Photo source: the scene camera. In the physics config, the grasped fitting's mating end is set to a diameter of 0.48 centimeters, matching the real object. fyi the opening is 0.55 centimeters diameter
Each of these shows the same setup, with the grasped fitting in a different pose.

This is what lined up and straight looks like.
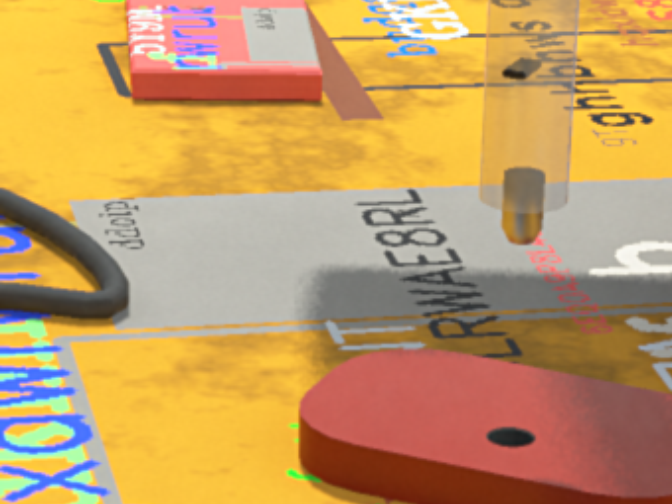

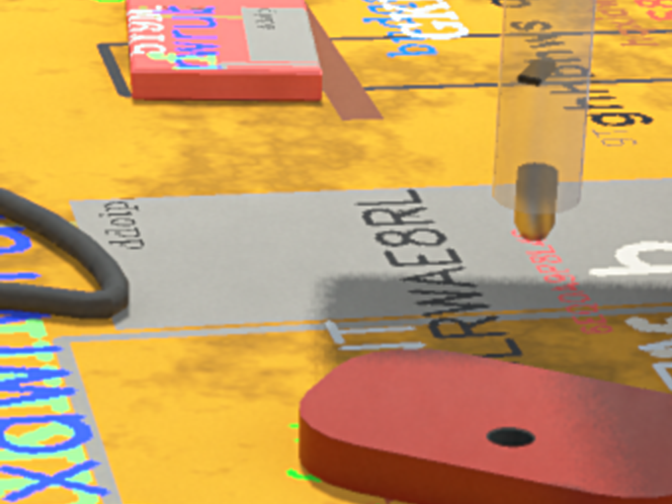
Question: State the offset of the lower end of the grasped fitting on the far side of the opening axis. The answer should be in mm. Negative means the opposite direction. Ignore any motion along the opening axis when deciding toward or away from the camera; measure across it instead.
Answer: 0.2
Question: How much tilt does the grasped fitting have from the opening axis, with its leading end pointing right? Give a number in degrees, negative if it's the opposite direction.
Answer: -1
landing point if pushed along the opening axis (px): [522, 437]
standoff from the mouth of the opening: 25.9 mm
